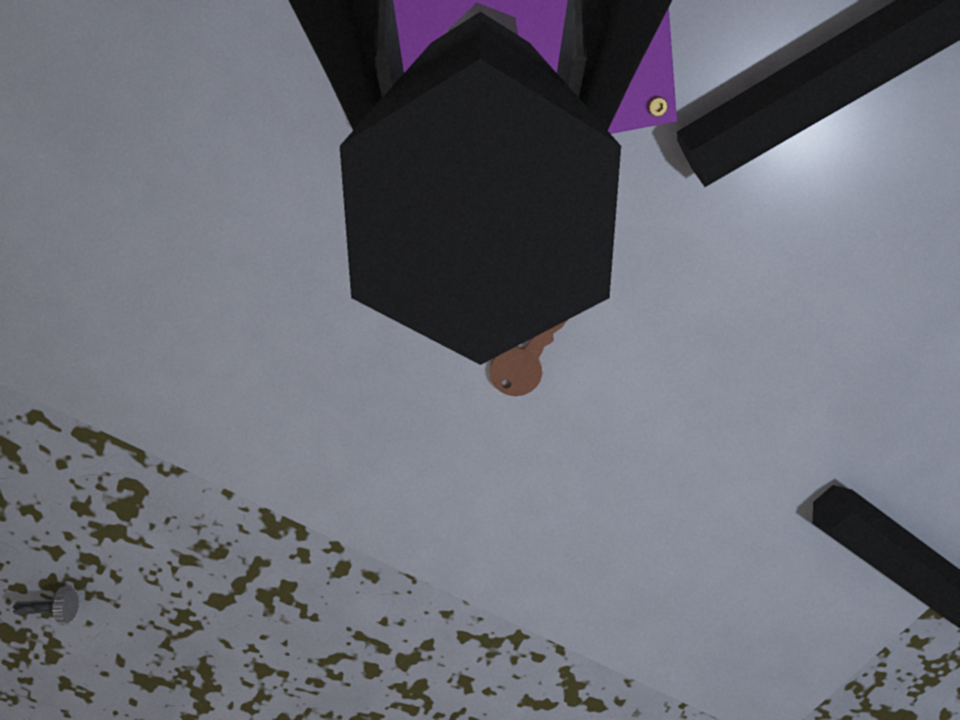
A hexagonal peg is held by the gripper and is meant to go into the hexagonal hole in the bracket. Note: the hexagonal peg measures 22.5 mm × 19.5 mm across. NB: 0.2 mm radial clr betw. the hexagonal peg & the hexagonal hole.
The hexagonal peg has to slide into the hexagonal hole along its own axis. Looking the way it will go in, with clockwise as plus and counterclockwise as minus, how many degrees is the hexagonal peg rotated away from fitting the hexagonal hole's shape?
+10°

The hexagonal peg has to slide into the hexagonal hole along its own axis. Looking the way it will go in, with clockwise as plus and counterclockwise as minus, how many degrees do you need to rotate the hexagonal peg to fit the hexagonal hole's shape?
-10°

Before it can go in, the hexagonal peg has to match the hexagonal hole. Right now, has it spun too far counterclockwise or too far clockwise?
clockwise

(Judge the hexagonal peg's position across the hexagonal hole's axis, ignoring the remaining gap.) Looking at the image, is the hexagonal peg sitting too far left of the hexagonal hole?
Yes
